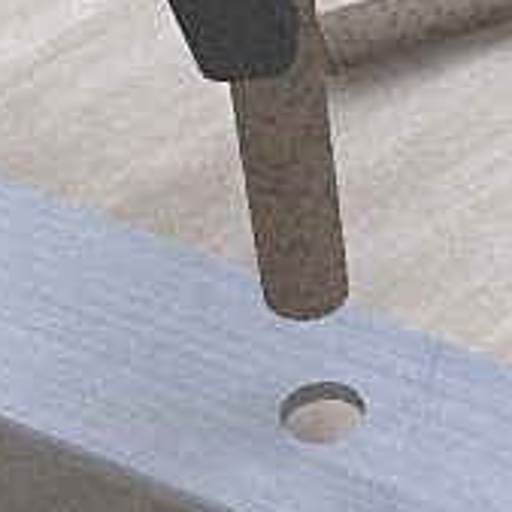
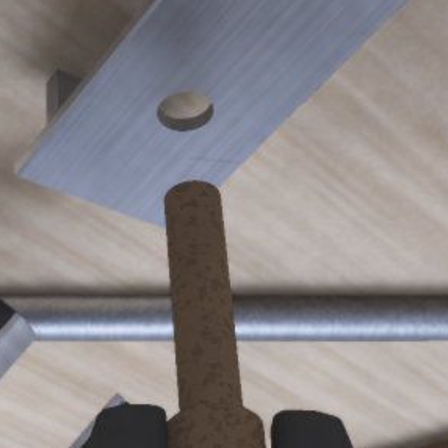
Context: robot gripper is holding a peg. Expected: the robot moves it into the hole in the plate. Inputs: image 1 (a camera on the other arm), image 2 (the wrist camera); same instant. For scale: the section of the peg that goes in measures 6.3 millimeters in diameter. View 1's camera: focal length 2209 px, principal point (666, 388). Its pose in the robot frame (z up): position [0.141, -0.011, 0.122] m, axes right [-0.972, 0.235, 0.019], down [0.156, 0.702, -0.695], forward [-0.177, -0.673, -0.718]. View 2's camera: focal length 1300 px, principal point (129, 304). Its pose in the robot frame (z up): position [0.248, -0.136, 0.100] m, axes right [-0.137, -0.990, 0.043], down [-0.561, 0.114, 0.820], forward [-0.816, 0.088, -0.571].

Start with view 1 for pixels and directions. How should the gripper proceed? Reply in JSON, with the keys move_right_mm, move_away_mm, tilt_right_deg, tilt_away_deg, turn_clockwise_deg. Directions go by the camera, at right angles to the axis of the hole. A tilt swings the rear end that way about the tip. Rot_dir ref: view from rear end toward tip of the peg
{"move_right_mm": 0.0, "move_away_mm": 0.1, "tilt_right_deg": 0, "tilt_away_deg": 0, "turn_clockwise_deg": 0}
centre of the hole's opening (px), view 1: (322, 412)
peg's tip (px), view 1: (306, 291)
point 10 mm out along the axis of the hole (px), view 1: (310, 320)
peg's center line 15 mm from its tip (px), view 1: (284, 132)
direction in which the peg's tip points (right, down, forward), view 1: [-0.02, 0.69, 0.72]
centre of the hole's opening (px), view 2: (185, 111)
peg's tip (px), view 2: (192, 199)
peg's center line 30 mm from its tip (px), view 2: (213, 437)
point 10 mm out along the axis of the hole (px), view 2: (191, 177)
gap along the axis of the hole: 13.1 mm
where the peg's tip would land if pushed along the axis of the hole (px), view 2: (184, 111)
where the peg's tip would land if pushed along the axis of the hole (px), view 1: (322, 413)
